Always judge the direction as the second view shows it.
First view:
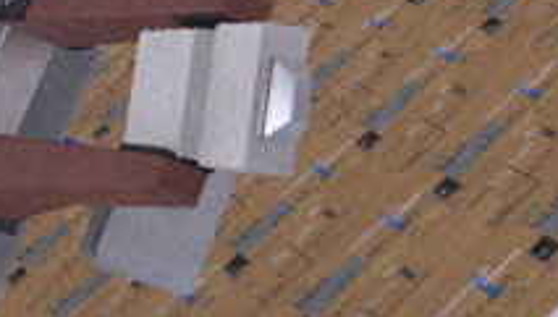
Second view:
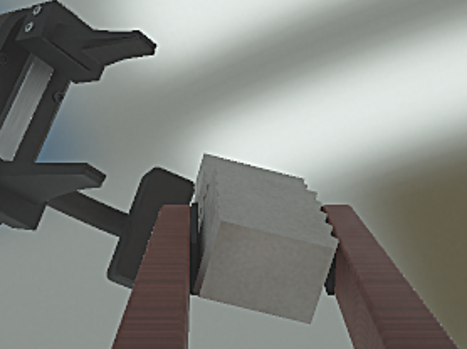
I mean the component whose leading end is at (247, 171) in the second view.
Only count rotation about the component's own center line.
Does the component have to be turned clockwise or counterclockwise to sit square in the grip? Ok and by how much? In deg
15° counterclockwise
